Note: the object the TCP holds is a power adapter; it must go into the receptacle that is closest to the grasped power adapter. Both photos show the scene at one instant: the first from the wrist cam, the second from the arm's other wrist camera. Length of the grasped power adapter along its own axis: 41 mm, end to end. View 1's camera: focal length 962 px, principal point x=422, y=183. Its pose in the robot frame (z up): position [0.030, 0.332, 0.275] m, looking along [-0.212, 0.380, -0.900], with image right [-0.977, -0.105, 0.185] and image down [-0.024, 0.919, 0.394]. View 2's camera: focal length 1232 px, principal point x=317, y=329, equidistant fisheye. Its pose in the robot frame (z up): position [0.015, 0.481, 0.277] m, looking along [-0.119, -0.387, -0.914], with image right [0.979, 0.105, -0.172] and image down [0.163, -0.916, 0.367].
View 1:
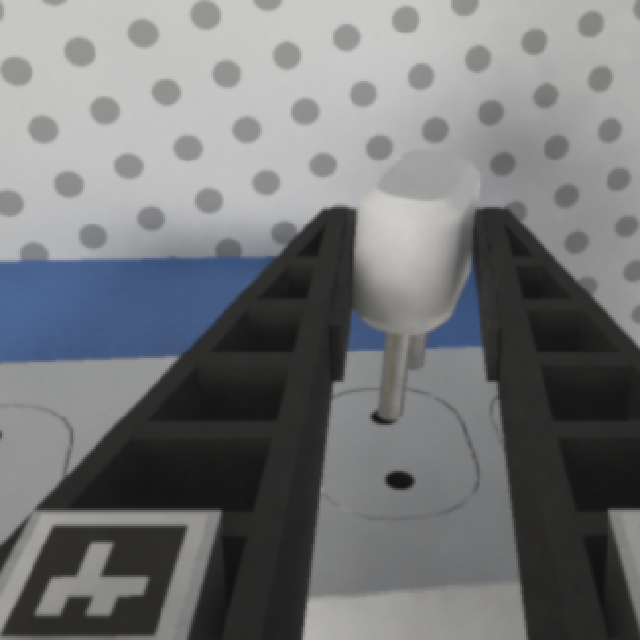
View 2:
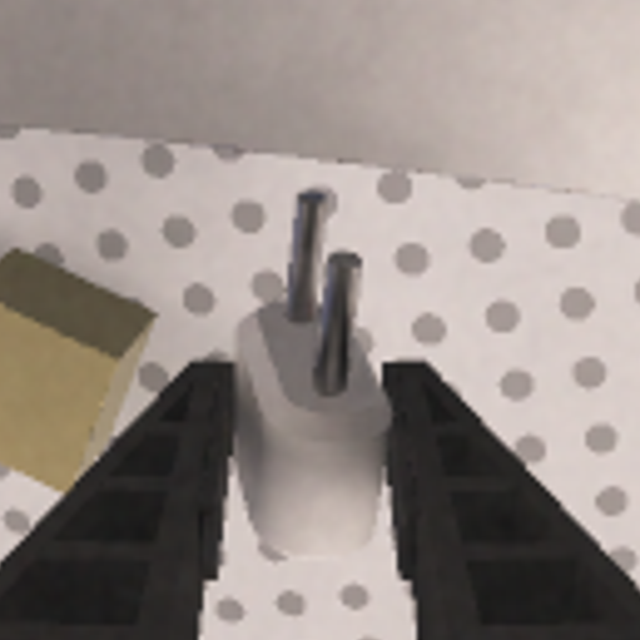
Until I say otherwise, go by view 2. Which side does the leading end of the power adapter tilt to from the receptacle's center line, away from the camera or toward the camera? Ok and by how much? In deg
toward, 5.3°

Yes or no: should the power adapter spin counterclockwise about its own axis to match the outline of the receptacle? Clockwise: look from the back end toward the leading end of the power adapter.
yes

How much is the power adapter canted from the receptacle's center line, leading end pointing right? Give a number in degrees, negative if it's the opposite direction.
1.7

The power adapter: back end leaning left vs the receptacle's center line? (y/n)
yes

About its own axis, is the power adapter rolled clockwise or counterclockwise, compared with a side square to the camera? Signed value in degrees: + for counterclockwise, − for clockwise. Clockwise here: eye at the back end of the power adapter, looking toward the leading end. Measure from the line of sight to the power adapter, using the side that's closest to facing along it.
-15.2

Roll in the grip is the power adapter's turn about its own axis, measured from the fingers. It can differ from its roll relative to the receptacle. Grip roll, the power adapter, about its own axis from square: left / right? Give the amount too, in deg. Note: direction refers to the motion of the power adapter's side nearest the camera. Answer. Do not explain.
right, 11.7°

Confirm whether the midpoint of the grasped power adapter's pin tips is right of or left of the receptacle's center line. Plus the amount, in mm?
left, 0.7 mm

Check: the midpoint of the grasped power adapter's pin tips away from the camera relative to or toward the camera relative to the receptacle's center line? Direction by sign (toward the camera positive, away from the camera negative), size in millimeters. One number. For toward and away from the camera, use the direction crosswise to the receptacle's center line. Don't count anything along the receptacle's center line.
4.2

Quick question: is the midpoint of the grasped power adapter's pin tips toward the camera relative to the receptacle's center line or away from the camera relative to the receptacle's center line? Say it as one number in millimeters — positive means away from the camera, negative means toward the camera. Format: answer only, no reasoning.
-4.2
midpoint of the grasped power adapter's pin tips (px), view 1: x=401, y=389
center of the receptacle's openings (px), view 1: x=391, y=447
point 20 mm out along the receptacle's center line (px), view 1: x=398, y=359
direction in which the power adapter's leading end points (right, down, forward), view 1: [-0.10, 0.95, 0.30]
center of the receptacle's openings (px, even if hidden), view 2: x=345, y=91
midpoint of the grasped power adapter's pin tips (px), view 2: x=328, y=224
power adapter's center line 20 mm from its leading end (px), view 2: x=311, y=362
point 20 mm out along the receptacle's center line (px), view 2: x=332, y=242
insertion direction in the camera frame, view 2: [0.08, -0.92, -0.38]
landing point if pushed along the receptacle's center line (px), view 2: x=339, y=97
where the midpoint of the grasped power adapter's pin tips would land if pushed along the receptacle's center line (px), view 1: x=395, y=461

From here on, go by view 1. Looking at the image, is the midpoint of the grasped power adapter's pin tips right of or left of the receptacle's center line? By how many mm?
right, 1.0 mm

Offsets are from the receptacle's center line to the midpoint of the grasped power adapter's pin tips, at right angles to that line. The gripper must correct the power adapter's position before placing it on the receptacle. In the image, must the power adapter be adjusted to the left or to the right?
To the left

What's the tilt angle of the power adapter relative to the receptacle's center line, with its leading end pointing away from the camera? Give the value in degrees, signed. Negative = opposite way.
-5.4

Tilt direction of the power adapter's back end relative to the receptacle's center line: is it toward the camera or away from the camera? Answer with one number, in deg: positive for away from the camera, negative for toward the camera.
5.4

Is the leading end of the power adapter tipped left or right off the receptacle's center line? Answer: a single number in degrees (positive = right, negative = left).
-1.3
